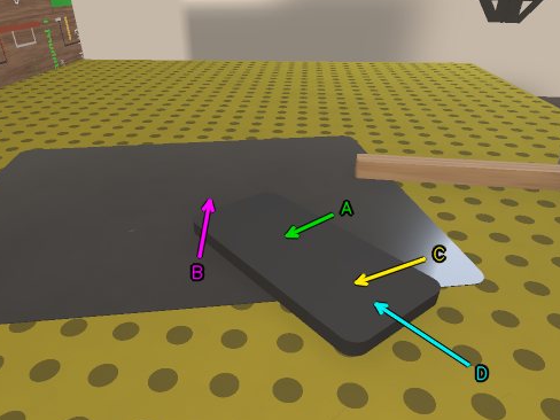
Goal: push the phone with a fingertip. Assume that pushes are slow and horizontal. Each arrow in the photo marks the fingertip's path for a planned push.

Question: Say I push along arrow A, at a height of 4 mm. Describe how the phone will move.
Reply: It slides, and turns counterclockwise by about 20° (seen from above).
